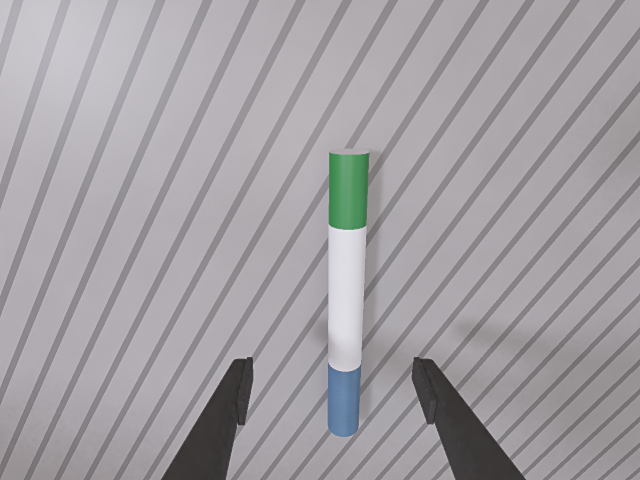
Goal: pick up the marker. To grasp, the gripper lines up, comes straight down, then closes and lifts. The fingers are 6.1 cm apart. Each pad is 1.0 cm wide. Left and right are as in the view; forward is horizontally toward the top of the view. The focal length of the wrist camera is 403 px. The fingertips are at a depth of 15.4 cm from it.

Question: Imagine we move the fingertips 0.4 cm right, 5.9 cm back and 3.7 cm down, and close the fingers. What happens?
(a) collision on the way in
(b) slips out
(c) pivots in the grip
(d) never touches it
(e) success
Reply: e

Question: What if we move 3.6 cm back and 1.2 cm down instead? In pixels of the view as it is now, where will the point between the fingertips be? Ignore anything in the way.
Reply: [330, 417]
